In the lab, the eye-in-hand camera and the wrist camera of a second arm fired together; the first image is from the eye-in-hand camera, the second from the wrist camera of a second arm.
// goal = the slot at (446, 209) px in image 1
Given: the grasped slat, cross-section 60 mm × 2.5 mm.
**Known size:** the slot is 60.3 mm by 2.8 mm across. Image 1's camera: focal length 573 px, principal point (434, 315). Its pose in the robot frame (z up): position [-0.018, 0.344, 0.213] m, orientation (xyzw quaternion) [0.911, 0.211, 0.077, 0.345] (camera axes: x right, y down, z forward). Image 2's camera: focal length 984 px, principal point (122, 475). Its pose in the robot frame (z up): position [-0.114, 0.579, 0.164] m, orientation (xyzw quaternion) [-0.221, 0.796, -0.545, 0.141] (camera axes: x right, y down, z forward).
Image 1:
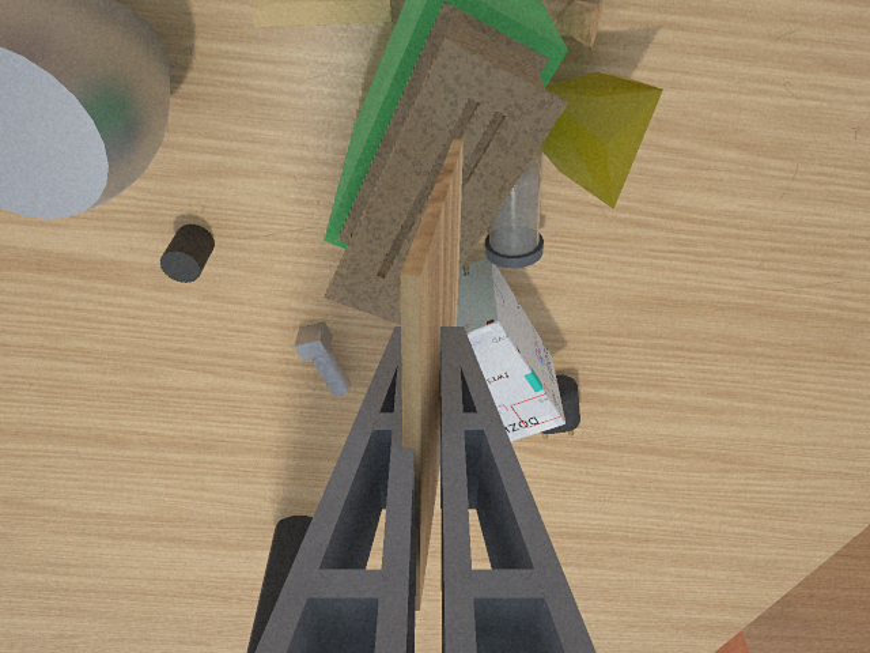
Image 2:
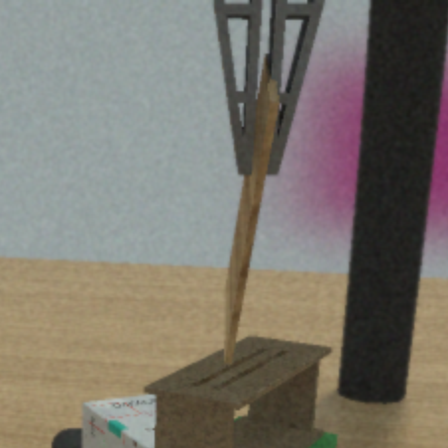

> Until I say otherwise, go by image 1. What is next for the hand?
Tilt the grasped slat's rear end 5.1° right and 14.0° away from the camera, pivoting on its leading end. Twist it 26.0° clockwise, as seen from its rear end. Shift the grasped slat 2.0 mm left and 5.7 mm toward the camera. Then slide it straight in.
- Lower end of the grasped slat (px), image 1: (454, 254)
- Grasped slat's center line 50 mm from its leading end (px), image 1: (435, 351)
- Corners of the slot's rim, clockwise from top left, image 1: (496, 111), (505, 116), (406, 287), (398, 283)
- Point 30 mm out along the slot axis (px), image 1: (447, 274)
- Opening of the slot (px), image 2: (232, 365)
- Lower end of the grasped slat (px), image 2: (228, 322)
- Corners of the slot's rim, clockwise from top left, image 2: (190, 385), (262, 347), (269, 348), (197, 386)
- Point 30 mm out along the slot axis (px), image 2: (237, 279)
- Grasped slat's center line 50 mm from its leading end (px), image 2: (252, 182)
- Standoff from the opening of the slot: 13.9 mm
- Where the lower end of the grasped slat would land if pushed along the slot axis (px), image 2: (226, 361)
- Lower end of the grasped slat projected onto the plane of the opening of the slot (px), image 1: (453, 226)
